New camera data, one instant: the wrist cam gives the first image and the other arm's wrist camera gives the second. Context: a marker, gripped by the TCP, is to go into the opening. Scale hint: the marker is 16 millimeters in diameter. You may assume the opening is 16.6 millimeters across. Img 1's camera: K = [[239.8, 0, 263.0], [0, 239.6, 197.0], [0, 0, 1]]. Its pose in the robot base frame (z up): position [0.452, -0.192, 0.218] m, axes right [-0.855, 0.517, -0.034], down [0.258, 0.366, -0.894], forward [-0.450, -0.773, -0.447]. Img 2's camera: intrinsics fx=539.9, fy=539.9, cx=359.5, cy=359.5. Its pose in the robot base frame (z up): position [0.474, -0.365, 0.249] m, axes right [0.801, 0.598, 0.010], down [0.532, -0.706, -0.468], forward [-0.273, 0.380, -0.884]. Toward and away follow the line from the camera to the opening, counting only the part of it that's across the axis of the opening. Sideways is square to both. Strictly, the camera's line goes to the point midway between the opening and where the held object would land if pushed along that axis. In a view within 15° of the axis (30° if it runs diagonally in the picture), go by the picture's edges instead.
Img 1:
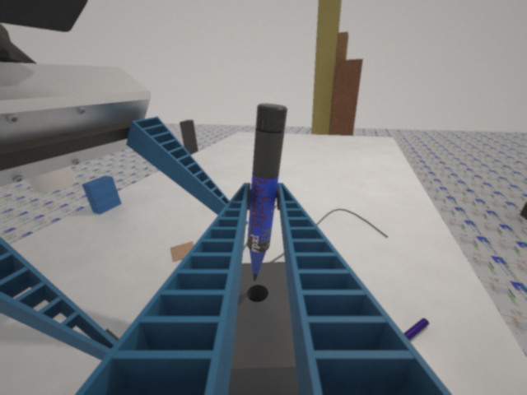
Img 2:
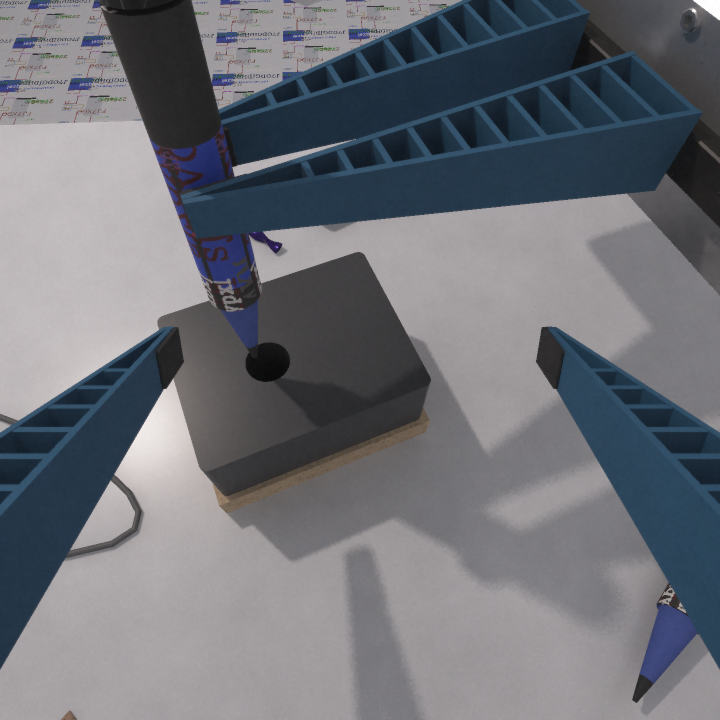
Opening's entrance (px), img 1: [257, 293]
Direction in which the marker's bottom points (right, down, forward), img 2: [0.02, 0.57, 0.82]
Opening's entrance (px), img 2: [267, 361]
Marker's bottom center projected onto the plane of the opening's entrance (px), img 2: [259, 369]
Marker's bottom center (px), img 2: [255, 356]

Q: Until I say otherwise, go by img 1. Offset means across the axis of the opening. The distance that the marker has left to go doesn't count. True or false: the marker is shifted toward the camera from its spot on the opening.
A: False
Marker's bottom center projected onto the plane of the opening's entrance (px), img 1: [255, 289]

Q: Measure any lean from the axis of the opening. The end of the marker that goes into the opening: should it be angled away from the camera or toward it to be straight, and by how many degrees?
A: Toward the camera, 2°
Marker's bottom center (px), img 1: [254, 280]
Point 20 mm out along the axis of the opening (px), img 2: [259, 334]
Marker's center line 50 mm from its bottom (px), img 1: [260, 225]
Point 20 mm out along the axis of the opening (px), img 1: [256, 273]
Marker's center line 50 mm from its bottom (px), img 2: [223, 252]

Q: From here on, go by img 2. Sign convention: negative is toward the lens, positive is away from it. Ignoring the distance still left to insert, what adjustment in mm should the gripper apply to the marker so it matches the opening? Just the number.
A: 1.9

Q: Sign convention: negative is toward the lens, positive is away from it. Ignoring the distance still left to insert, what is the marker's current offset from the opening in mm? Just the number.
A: -1.9
